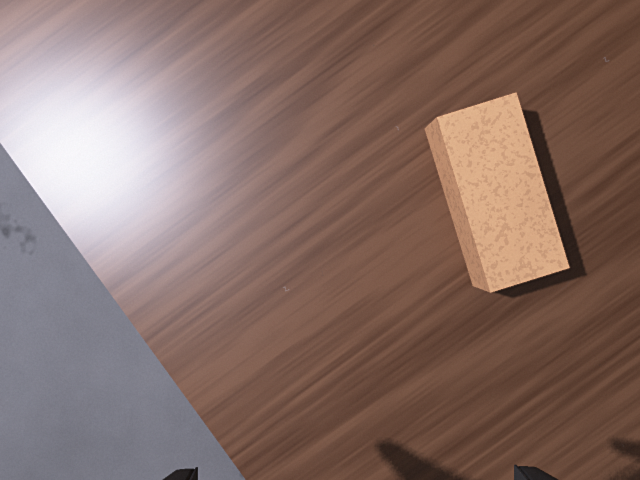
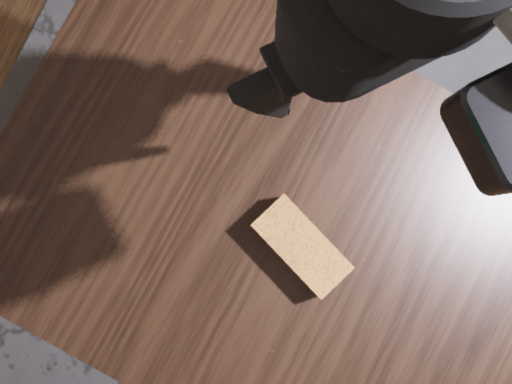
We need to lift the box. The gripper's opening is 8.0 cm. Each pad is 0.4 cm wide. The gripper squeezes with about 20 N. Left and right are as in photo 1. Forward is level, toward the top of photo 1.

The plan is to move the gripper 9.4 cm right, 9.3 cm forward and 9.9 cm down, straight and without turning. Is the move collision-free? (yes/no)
no

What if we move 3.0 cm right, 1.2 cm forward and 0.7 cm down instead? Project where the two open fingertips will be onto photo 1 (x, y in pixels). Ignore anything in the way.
(316, 417) and (617, 415)

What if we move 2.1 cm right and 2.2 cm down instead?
(286, 442) and (561, 440)

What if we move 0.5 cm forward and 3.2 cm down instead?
(219, 416) and (478, 414)

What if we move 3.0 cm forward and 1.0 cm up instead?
(189, 366) and (528, 364)

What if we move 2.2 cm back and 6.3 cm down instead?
(232, 461) and (453, 459)

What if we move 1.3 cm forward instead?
(198, 423) and (514, 421)

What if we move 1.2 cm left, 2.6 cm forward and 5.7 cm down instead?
(197, 332) and (426, 331)
